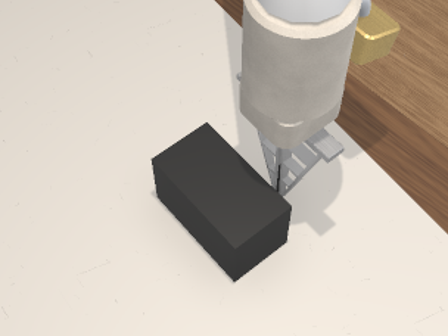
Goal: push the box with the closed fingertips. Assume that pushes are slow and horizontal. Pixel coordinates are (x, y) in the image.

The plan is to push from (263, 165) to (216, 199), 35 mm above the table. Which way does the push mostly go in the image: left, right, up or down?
left

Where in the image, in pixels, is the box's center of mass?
(220, 201)

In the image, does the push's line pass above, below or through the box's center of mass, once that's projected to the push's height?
Through it

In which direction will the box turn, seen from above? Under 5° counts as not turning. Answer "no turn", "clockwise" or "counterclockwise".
no turn
